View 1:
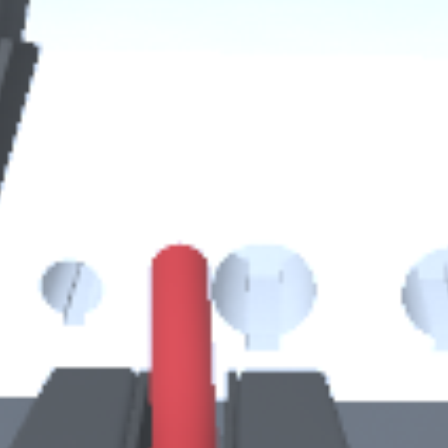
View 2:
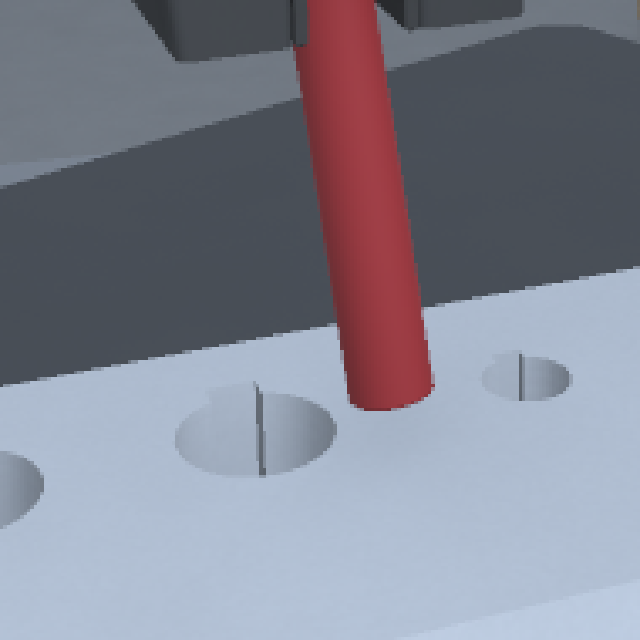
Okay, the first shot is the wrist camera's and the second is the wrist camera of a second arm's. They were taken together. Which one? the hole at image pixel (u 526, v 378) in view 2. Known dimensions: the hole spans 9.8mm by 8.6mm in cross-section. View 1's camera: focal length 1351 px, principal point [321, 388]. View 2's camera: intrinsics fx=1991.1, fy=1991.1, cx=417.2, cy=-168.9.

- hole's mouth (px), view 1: [71, 288]
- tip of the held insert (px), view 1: [179, 266]
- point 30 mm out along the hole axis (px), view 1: [38, 395]
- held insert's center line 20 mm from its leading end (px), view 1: [181, 360]
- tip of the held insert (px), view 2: [391, 395]
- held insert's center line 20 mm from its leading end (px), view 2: [357, 175]
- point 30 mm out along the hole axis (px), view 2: [522, 76]
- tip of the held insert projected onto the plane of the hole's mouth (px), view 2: [393, 437]
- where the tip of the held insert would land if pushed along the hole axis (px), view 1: [181, 254]
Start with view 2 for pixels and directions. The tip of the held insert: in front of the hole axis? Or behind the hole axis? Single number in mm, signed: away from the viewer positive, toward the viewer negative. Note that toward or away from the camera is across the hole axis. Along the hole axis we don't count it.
-10.2
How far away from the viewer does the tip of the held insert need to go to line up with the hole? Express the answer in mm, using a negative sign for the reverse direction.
10.2
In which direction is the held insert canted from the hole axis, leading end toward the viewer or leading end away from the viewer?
toward
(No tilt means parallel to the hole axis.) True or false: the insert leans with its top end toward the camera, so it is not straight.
False
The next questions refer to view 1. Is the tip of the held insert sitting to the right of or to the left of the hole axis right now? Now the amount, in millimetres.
13.3 mm right
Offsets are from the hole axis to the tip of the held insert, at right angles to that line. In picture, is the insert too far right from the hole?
Yes
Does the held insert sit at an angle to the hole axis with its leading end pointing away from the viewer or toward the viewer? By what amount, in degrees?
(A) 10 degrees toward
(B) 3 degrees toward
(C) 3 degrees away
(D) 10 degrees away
A
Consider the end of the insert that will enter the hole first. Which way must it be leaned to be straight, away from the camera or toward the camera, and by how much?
Away from the camera, 10°
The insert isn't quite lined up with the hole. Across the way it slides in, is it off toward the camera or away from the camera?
toward
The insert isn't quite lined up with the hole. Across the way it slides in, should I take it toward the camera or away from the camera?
away
